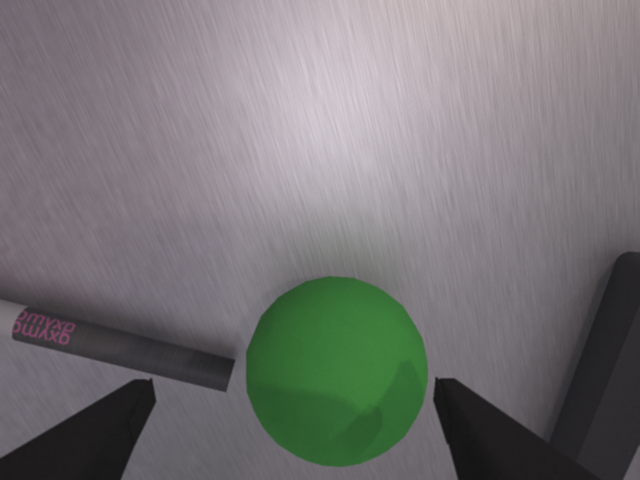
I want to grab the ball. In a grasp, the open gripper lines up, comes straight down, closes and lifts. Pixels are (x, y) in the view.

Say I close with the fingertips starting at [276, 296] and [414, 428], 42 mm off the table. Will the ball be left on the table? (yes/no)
no
